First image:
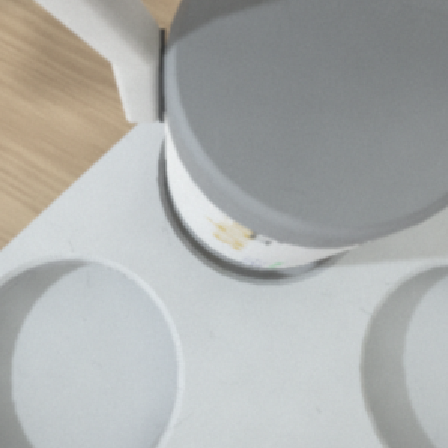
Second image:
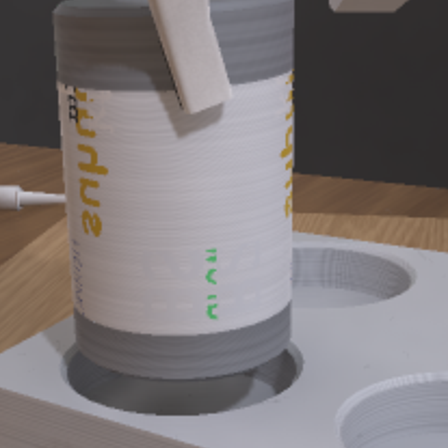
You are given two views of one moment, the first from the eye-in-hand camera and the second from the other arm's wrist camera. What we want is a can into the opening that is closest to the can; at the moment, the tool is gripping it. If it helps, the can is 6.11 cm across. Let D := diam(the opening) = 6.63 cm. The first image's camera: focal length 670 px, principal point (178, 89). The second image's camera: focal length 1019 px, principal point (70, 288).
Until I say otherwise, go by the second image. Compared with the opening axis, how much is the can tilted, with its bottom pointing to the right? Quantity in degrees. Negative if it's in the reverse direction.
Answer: 0
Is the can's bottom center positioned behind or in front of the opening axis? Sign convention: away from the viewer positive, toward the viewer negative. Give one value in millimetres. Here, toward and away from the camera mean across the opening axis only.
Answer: -1
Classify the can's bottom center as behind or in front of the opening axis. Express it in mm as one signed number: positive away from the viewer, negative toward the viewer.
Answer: -1
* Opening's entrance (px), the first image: (265, 173)
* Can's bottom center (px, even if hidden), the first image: (264, 170)
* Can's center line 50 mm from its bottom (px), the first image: (291, 129)
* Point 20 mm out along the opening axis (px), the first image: (275, 159)
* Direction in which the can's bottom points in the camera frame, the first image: [-0.01, 0.31, 0.95]
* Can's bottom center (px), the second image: (182, 339)
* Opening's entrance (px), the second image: (179, 360)
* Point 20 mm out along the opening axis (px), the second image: (177, 296)
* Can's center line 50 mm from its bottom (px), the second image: (177, 170)
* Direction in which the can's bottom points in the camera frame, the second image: [0.07, 0.94, 0.34]
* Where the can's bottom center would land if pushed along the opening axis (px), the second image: (182, 361)
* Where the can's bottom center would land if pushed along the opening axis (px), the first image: (261, 174)
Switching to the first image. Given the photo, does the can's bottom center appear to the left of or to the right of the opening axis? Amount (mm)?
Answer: Left, 1 mm
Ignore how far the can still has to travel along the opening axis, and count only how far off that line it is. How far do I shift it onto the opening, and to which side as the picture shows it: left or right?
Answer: 1 mm to the right
